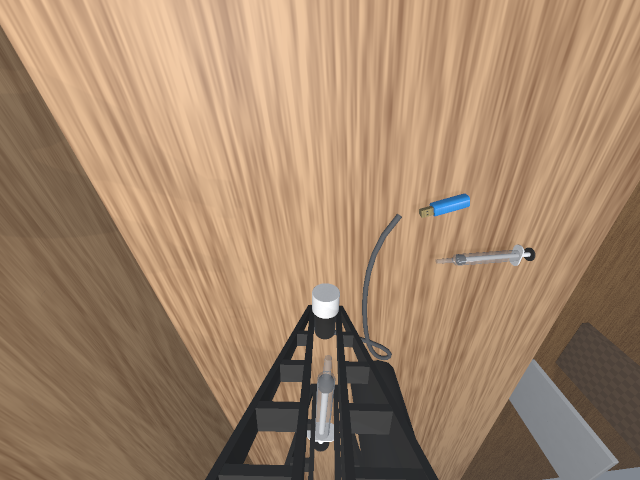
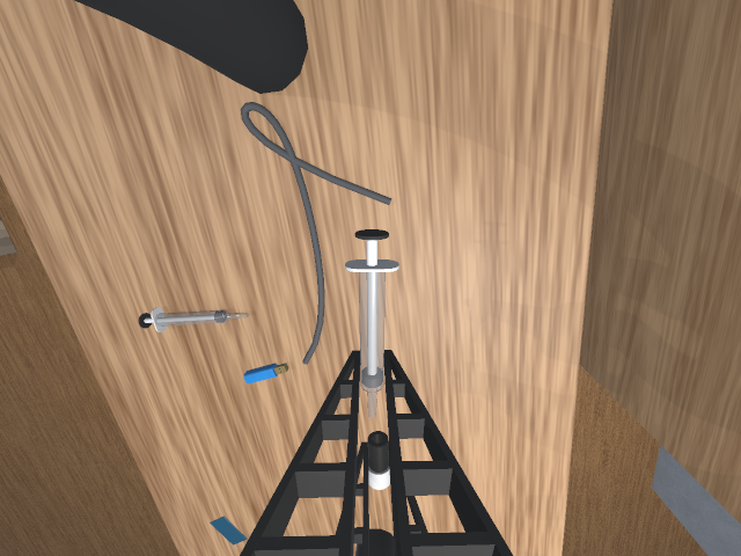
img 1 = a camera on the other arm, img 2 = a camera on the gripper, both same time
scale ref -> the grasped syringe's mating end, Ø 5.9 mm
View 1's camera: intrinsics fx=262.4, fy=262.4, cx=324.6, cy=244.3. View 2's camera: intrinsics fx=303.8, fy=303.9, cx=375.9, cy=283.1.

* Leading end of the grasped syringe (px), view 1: [328, 357]
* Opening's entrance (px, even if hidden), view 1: [324, 331]
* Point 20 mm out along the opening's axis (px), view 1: [324, 350]
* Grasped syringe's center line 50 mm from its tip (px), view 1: [324, 401]
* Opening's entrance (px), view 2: [377, 438]
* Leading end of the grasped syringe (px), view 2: [372, 414]
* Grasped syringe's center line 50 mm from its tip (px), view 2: [372, 343]
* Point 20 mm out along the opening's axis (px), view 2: [377, 412]
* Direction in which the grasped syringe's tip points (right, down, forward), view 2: [0.00, 0.93, 0.38]
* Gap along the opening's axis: 21.9 mm
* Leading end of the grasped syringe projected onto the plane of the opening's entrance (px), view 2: [373, 443]
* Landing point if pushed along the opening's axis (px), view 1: [329, 336]
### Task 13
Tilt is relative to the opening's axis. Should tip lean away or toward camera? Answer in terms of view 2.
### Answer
toward
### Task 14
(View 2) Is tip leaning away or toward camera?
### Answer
away
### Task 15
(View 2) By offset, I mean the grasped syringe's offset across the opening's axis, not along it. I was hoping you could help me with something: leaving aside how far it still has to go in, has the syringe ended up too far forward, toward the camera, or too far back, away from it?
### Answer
forward
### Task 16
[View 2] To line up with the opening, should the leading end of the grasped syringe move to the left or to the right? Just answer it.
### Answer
Right
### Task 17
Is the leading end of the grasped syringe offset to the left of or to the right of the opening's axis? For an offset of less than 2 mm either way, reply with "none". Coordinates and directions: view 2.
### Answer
Left
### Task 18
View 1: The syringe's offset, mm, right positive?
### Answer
3.0 mm
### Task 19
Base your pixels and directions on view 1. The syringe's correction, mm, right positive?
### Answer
-3.0 mm
